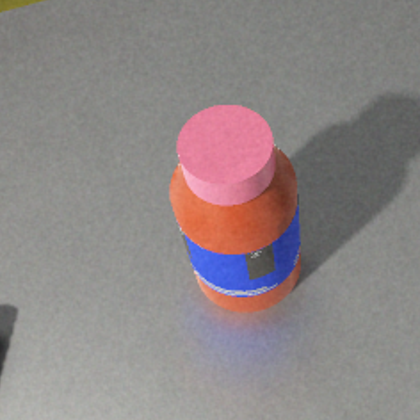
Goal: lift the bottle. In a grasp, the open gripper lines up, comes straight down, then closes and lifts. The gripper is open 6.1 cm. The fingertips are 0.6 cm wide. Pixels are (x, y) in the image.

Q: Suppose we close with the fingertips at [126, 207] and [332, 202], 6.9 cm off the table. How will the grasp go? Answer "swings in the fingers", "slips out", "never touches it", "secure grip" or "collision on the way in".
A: slips out
